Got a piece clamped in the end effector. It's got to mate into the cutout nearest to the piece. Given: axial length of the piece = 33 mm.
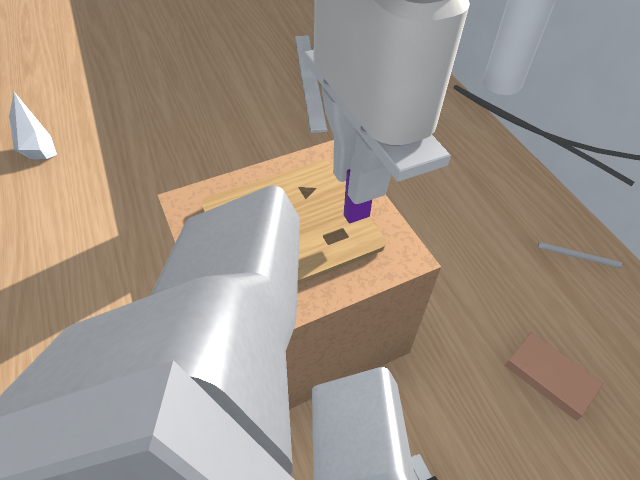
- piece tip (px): (356, 215)
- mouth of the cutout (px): (335, 236)
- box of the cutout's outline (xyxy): [321, 227, 348, 245]
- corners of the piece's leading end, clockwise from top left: (343, 214), (364, 207), (370, 216), (349, 223)
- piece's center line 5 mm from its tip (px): (357, 209)
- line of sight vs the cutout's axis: 38 deg
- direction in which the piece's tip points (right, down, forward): [-0.01, 0.61, 0.79]
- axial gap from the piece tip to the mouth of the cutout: 14.8 mm
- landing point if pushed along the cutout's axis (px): (354, 232)
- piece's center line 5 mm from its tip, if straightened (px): (357, 209)

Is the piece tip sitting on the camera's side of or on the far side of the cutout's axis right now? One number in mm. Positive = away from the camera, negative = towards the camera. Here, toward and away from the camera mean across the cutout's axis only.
3.7

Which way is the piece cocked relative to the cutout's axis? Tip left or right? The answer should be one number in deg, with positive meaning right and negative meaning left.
0

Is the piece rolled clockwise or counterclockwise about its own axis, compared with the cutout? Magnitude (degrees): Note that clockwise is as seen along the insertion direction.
1 deg clockwise

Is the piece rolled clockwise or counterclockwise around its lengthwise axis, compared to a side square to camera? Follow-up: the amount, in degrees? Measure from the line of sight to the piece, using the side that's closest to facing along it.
32 deg counterclockwise

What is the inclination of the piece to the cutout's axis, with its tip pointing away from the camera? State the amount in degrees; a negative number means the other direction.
0
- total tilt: 0 deg
